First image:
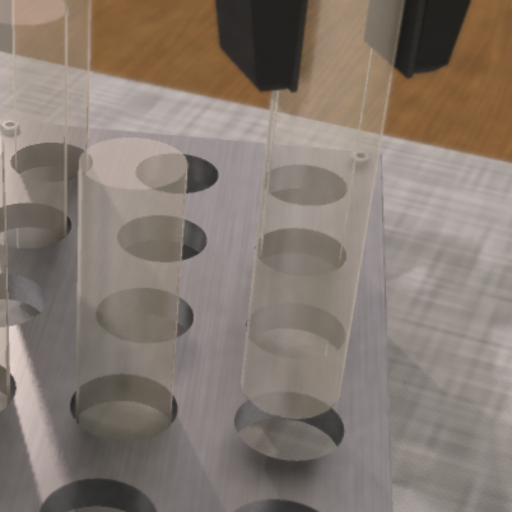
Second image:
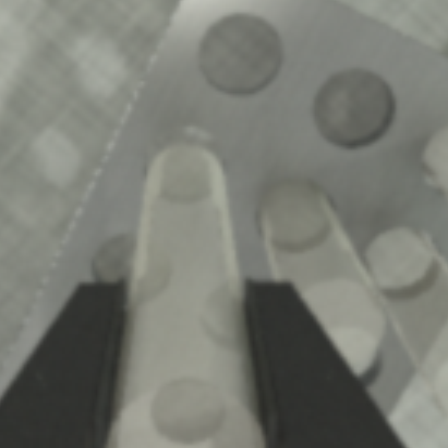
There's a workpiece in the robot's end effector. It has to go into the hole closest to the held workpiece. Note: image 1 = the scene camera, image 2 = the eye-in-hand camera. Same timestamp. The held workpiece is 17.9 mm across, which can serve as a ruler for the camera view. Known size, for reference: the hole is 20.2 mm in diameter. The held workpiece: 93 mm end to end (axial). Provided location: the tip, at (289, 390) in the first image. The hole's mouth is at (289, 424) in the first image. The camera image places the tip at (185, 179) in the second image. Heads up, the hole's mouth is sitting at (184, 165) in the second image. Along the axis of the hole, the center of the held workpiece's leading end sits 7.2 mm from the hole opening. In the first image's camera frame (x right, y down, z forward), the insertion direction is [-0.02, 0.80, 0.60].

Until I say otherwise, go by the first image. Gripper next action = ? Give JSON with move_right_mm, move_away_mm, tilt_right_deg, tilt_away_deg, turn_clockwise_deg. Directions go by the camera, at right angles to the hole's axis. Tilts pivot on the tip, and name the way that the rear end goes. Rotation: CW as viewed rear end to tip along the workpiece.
{"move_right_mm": 0.7, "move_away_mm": -0.8, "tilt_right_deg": 0, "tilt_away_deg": 0, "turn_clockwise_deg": 0}
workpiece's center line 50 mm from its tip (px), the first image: (323, 143)
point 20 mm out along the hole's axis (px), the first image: (301, 336)
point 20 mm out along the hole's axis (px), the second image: (184, 194)
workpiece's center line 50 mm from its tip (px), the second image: (185, 278)
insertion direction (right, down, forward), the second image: [-0.02, -0.22, 0.98]
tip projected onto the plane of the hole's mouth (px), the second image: (185, 169)
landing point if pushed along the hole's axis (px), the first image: (285, 421)
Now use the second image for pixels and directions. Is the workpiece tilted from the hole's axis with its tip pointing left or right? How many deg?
0 degrees
